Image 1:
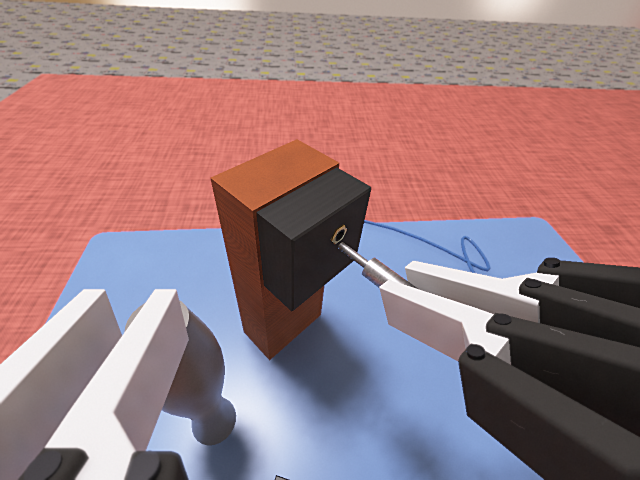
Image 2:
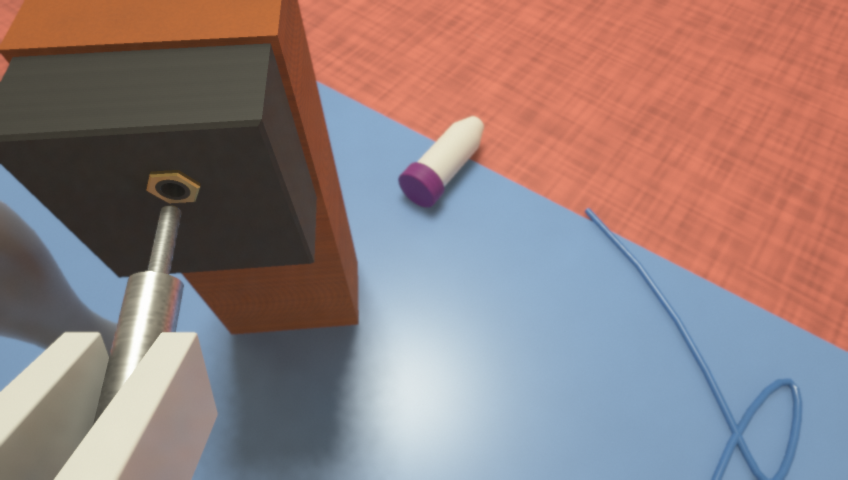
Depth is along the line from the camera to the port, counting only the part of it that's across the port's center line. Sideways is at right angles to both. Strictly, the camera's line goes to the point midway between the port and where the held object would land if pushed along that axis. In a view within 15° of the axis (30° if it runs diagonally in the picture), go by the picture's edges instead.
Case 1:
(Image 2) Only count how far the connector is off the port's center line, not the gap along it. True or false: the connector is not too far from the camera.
False

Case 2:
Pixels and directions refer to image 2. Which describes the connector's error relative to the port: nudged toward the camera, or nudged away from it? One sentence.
It's nudged away from the camera.

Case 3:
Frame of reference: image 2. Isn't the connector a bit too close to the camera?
No
